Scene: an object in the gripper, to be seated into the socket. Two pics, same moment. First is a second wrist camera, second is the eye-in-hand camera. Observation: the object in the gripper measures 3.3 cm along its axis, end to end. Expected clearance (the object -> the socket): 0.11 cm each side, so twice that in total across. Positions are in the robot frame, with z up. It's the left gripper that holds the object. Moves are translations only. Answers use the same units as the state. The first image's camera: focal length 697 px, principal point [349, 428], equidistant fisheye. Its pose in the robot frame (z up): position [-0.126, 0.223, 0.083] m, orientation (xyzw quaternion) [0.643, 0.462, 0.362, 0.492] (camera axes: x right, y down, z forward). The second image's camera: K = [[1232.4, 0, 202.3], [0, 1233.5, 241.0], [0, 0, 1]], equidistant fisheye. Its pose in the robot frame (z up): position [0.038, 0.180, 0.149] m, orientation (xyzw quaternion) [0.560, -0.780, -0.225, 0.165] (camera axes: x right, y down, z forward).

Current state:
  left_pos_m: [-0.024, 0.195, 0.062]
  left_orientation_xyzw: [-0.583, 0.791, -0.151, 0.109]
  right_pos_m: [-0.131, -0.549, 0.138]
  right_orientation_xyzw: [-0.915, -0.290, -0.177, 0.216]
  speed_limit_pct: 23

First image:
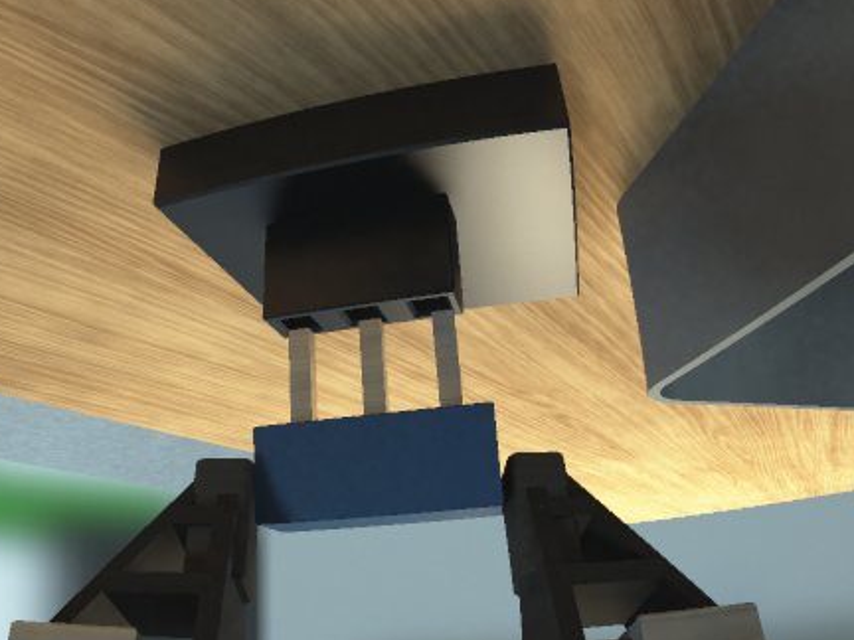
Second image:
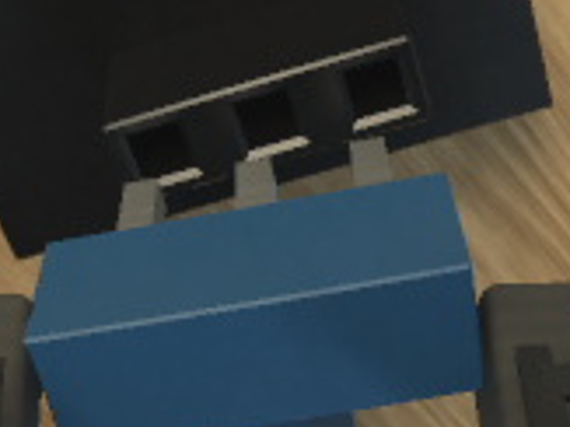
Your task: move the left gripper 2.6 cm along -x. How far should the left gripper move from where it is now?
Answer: [-0.026, 0.000, 0.000]
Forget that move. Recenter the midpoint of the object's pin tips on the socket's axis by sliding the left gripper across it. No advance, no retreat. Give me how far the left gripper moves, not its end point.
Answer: [0.004, -0.003, 0.000]
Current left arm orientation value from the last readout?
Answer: [-0.583, 0.791, -0.151, 0.109]
